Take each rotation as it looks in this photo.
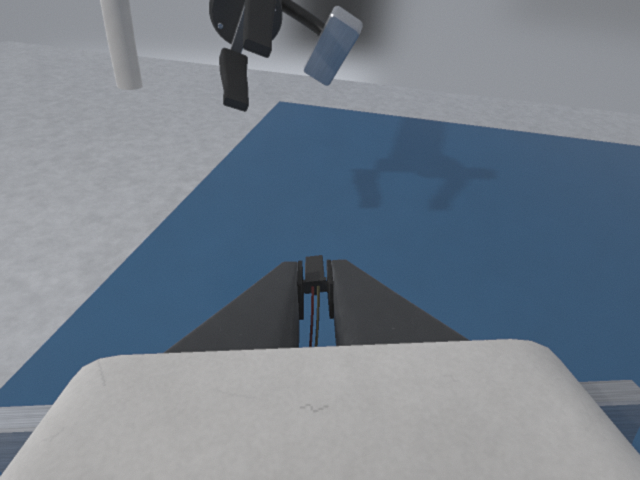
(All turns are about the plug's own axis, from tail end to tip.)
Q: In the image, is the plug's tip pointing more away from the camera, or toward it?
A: away

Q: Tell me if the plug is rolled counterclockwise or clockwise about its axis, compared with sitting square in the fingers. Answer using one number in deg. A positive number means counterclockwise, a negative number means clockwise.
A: 5
